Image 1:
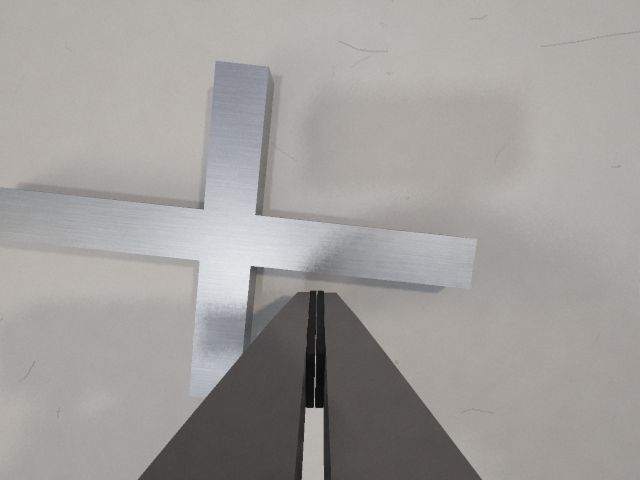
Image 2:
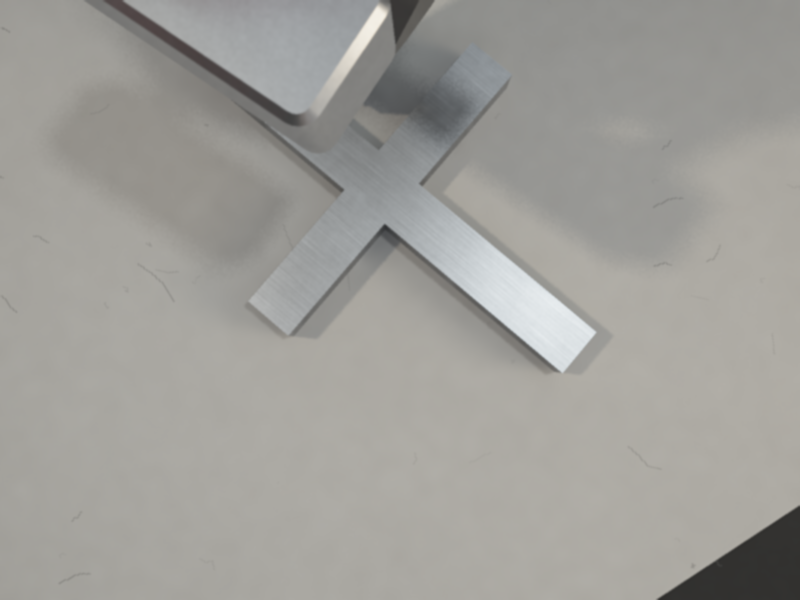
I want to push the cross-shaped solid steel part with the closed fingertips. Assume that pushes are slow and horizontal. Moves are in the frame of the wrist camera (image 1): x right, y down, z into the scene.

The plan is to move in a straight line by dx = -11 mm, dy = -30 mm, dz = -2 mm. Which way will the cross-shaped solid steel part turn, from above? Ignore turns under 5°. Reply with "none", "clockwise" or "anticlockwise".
anticlockwise
